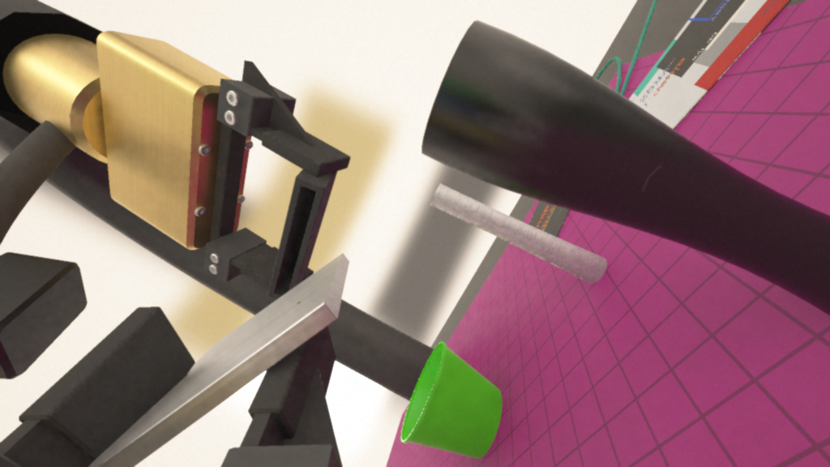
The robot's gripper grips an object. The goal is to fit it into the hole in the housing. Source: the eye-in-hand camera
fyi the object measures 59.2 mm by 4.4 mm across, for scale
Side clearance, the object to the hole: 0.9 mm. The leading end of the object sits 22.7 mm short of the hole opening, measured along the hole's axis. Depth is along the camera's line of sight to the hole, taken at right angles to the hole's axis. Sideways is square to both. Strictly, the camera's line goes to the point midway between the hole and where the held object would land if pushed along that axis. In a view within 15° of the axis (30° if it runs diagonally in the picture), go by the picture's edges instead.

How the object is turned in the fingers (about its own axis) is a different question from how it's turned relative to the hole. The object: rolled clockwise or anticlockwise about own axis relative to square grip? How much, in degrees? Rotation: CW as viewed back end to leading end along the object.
anticlockwise, 33°
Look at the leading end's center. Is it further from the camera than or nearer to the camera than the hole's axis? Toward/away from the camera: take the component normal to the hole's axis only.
further
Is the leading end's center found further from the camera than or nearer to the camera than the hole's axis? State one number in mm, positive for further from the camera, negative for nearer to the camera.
7.3
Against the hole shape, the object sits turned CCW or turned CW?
CW
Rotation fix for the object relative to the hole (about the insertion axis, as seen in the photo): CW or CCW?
CCW
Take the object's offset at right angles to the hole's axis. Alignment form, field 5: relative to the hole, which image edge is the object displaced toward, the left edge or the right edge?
Right edge
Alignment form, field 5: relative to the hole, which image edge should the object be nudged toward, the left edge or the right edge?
Left edge
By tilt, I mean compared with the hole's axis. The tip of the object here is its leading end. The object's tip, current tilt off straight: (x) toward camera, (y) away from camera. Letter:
y
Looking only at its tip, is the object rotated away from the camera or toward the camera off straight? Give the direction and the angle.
Away from the camera, 26°
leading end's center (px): (284, 301)
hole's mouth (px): (293, 247)
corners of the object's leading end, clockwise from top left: (216, 342), (343, 252), (349, 261), (224, 350)
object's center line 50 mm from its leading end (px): (229, 371)
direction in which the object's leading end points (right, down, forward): [-0.17, -0.11, 0.98]
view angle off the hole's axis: 39°
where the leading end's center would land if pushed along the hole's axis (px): (302, 266)
